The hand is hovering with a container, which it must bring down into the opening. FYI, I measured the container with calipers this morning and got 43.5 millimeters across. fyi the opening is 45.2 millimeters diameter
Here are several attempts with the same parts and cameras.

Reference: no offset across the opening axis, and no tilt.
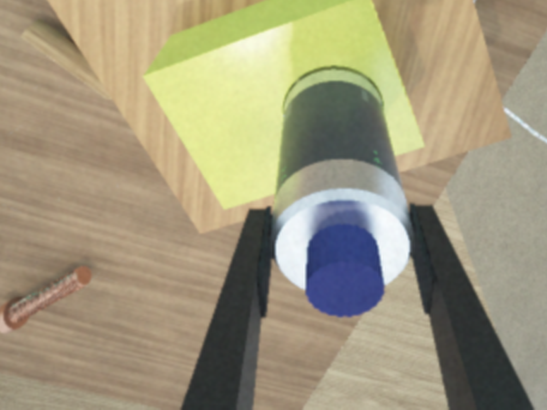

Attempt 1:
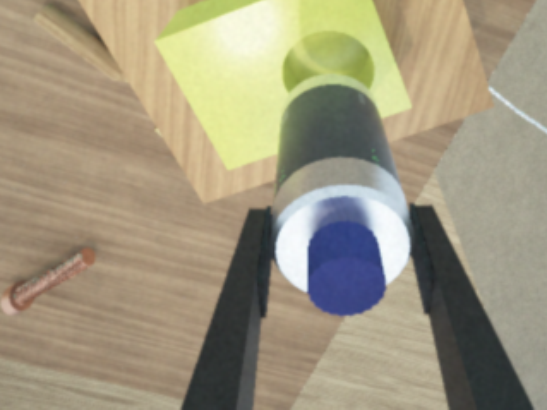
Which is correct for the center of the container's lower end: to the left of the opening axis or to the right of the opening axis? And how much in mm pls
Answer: left, 1 mm

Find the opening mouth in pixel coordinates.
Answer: (328, 73)

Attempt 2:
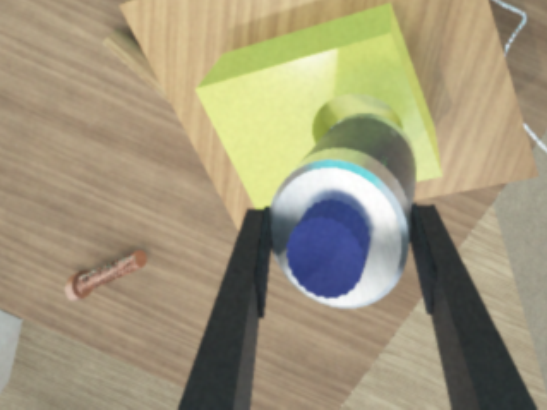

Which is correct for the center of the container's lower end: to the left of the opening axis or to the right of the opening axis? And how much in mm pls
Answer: right, 6 mm

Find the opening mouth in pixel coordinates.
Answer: (357, 133)
